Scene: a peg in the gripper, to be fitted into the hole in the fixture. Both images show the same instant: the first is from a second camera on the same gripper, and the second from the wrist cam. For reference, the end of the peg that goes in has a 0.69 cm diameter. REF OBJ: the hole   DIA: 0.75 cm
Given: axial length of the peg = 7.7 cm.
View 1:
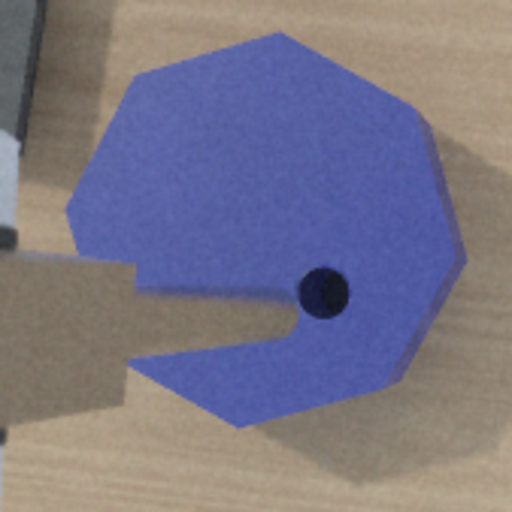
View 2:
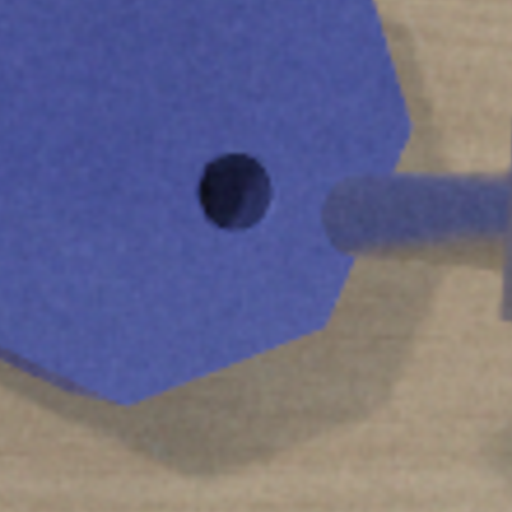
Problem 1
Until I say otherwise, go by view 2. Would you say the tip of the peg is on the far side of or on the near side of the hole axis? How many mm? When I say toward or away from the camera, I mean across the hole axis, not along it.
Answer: Near side, 0.4 mm
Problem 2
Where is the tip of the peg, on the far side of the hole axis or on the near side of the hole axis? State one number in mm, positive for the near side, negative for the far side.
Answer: 0.4
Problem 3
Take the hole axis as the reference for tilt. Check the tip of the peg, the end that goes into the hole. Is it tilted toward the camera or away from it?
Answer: Away from it
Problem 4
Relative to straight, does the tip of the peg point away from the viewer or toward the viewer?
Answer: away
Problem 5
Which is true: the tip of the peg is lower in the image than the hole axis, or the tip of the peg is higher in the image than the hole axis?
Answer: Lower
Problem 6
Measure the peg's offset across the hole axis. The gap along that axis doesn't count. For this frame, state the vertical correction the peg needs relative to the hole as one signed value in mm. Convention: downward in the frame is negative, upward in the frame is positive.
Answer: +2.5 mm
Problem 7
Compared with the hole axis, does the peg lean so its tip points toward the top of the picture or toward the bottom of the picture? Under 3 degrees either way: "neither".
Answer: neither
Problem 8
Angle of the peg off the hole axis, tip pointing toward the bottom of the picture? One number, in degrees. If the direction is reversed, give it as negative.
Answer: -0.8
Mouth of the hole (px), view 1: (322,293)
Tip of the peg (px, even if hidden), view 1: (273,313)
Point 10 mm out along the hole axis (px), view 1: (308,293)
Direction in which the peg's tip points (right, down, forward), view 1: [0.20, -0.09, 0.98]
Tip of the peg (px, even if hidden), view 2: (358,216)
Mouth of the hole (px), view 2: (237,192)
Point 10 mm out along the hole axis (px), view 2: (277,189)
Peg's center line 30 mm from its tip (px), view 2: (485,220)
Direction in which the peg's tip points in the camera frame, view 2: [-0.25, -0.10, 0.96]
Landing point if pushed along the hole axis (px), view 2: (235,218)
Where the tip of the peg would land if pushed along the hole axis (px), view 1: (320,311)
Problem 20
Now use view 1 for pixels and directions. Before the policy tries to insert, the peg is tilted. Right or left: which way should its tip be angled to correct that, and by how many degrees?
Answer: Left, 7.5 degrees
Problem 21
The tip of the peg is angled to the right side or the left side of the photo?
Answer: It is angled to the right side.
